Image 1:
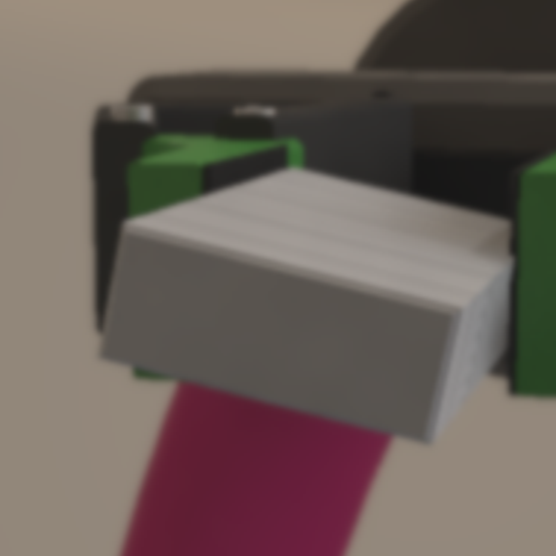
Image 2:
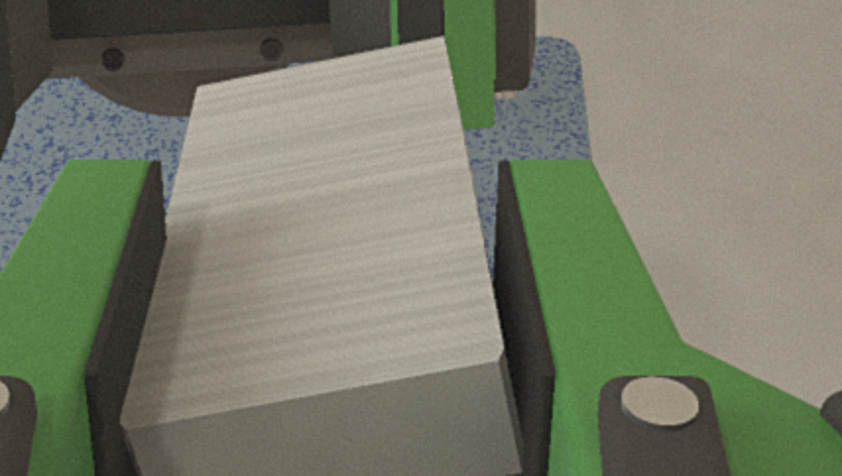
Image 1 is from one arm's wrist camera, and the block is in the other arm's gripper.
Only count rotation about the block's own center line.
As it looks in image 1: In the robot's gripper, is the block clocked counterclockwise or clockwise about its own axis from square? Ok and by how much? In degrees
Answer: 12.2° clockwise
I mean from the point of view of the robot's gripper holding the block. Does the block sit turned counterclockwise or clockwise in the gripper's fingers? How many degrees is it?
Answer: 12.2° counterclockwise
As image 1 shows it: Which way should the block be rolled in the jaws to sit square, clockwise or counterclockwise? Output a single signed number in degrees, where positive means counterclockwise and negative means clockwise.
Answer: 12.2
